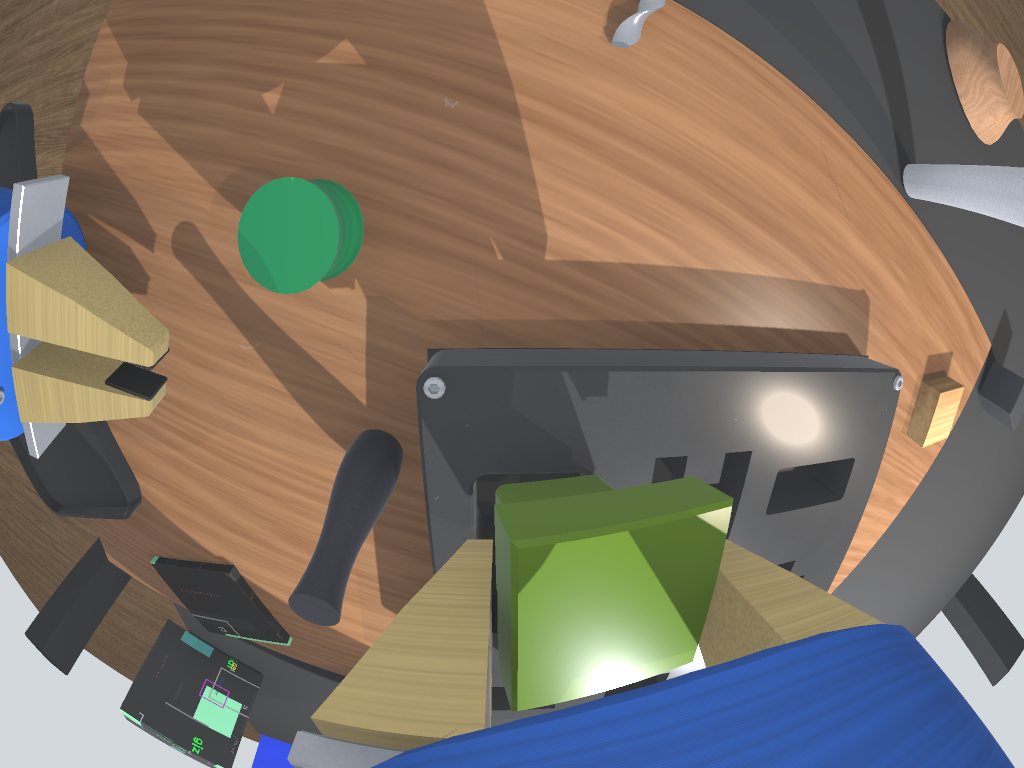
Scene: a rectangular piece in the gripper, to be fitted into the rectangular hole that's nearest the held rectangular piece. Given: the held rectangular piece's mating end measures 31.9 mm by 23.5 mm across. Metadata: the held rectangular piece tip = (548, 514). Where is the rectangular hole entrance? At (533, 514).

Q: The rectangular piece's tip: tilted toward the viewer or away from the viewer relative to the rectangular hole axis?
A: Away

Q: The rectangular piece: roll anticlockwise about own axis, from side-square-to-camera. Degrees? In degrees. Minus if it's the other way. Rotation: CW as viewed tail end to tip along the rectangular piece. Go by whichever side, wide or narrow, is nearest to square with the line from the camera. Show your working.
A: Across its tip, its midline runs from (499, 520) to (594, 508)
Square to the camera, that would run from (507, 542) to (589, 485)
So it's rolled about 32° clockwise
So: -32

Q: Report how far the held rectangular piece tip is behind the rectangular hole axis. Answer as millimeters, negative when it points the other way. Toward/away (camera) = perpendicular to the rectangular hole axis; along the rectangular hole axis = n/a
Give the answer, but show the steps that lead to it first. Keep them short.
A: Tip at (548, 514), rectangular hole at (533, 514)
Gap along the axis ≈ 5.3 mm
Pushed straight in, it lands at (546, 505)
Its miss has a component of 6.7 px toward the viewer
Scale that way ≈ 2.64 px/mm
Offset = 6.7 / 2.64 = 2.5 mm
So: -2.5

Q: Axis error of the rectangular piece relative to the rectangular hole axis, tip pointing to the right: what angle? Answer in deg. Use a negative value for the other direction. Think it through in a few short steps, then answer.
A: Tip at (548, 514)
50 mm back along its center line: (624, 620)
If it were straight, that would be at (574, 651)
The difference has a component of 53.2 px to the right
At about 5.12 px/mm, that's 53.2 / 5.12 = 10.4 mm
Its tail end leans asin(10.4 / 50) = 12° that way, so its tip points to the left
So: -12

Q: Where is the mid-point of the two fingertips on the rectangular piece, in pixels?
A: (588, 556)

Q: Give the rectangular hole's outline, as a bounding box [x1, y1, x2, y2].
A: [472, 473, 595, 549]

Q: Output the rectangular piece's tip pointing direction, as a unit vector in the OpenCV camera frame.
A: [-0.20, -0.13, 0.97]

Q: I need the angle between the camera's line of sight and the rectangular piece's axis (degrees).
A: 32

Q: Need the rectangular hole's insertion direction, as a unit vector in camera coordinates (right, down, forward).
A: [-0.01, -0.27, 0.96]
